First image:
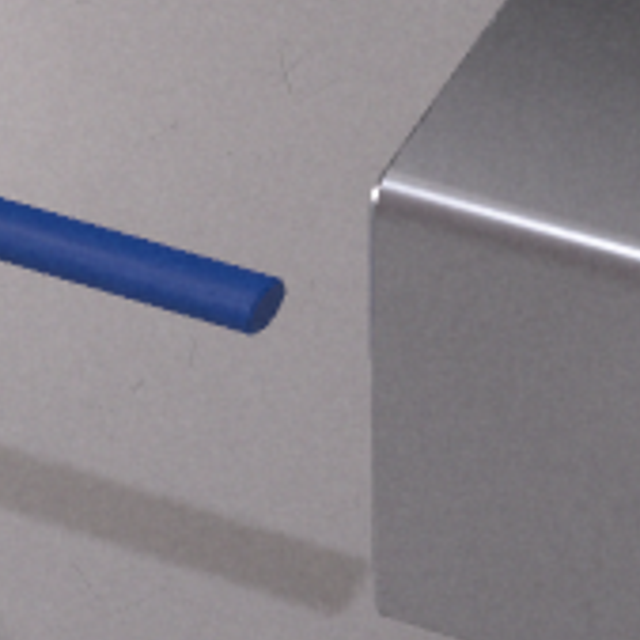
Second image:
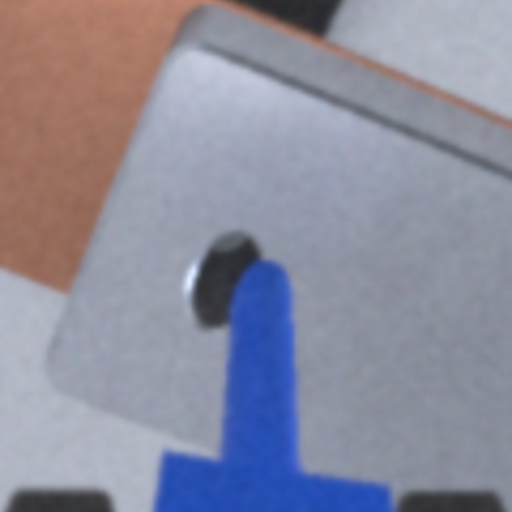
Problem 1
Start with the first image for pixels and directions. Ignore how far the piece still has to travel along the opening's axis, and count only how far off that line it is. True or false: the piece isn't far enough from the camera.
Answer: False
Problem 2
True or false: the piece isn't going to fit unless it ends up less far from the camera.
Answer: True
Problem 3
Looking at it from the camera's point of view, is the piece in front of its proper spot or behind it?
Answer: behind
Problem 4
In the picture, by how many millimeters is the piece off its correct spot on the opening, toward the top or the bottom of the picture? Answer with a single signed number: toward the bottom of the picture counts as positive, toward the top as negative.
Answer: -7 mm
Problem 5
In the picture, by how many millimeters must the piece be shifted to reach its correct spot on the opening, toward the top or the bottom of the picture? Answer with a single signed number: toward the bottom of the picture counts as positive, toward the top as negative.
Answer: +7 mm
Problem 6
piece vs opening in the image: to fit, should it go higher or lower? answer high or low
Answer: low
